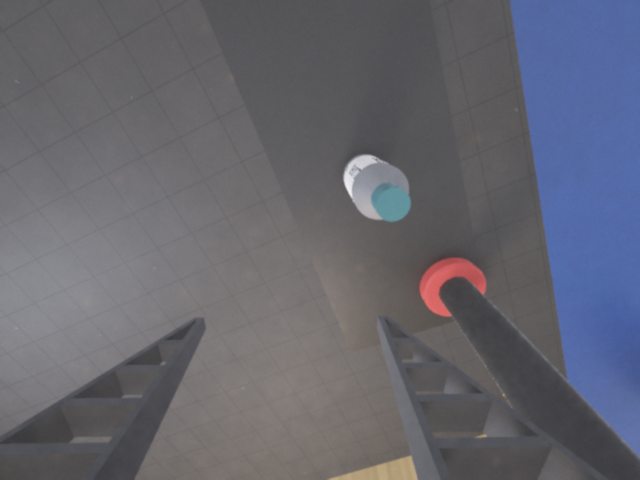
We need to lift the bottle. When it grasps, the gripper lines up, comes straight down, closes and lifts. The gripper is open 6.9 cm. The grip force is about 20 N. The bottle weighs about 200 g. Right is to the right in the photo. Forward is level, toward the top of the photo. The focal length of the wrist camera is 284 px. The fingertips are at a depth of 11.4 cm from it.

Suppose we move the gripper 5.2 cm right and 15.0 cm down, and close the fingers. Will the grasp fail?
Yes.

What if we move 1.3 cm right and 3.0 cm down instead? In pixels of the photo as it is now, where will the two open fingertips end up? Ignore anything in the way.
(252, 284) and (391, 283)

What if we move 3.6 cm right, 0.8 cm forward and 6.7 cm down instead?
(301, 241) and (414, 241)

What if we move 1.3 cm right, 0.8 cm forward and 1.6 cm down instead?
(244, 284) and (400, 283)
